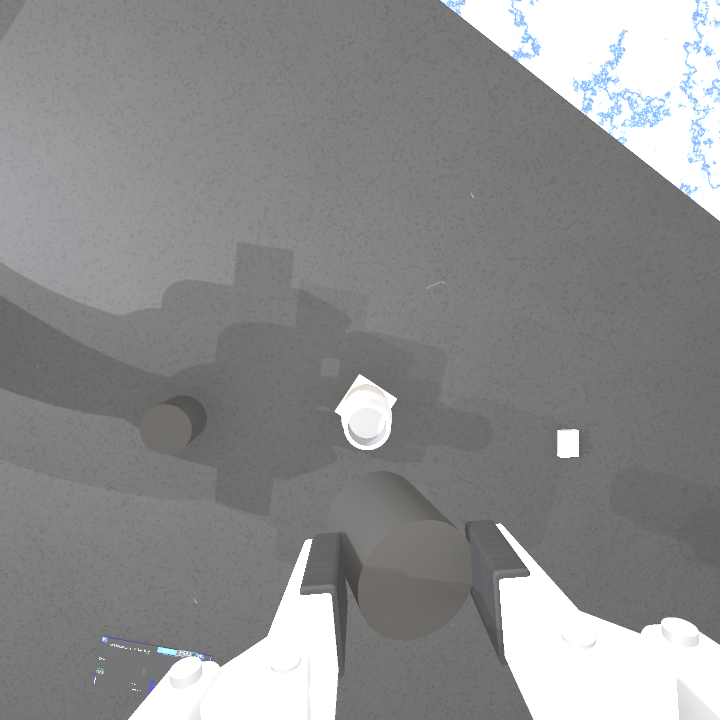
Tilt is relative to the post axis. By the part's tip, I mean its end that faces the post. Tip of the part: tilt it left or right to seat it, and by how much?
Right by 17°
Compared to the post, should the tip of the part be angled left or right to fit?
Right.
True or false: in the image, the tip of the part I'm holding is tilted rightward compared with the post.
False
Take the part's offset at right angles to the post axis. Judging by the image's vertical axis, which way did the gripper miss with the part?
Down
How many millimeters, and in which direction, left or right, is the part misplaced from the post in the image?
1.2 mm, right
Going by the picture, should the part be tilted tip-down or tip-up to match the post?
tip-down
